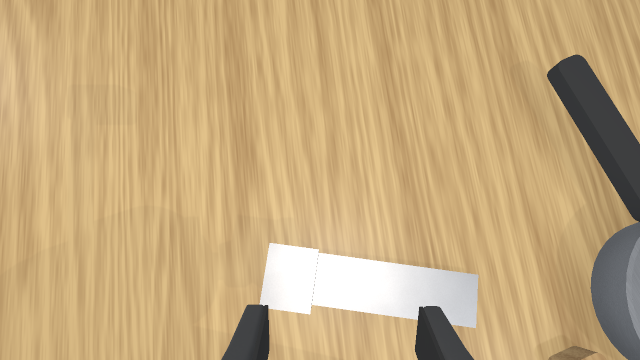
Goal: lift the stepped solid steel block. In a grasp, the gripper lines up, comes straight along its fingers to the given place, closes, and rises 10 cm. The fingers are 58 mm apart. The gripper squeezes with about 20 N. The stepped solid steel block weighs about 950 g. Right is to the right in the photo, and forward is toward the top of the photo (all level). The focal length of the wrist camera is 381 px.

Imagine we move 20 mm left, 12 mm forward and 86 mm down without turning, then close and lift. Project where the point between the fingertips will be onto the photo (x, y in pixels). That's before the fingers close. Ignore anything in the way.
(301, 285)

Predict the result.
It's held firmly, and lifts cleanly.

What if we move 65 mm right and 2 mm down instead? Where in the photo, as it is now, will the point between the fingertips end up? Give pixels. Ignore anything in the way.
(506, 326)

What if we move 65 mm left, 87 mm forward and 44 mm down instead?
(217, 148)

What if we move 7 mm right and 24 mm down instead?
(354, 319)
